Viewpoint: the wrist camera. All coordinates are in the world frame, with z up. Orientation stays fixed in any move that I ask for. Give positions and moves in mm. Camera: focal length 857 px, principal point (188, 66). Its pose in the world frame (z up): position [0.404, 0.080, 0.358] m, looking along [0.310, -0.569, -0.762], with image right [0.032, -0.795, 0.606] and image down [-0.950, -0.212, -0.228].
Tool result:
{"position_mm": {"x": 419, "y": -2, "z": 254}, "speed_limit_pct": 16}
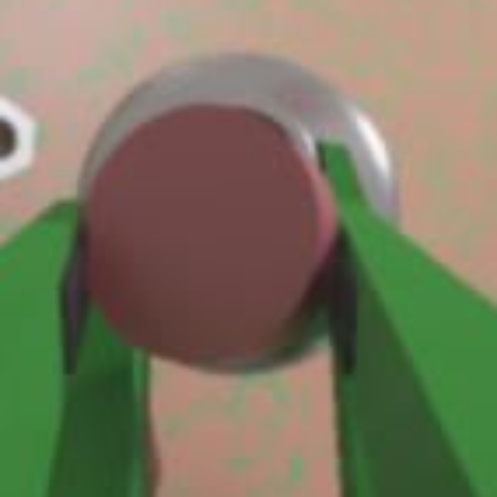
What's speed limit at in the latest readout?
16%
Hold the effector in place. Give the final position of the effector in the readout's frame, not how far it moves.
{"x": 419, "y": -2, "z": 254}
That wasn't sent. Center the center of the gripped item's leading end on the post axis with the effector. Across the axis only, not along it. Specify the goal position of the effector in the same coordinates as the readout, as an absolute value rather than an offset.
{"x": 432, "y": -3, "z": 254}
